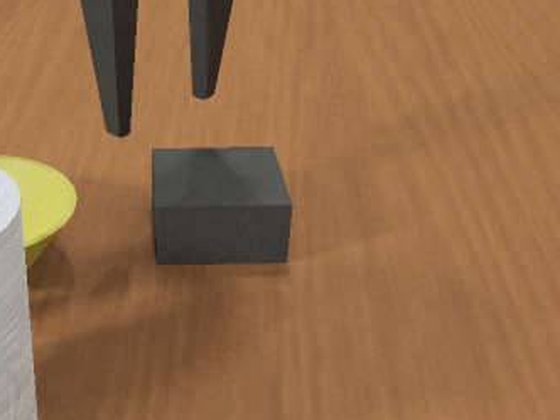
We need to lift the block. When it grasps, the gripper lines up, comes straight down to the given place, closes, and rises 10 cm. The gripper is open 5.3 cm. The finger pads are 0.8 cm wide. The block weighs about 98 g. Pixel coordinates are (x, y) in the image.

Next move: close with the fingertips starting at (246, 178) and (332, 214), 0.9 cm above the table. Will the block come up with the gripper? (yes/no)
no
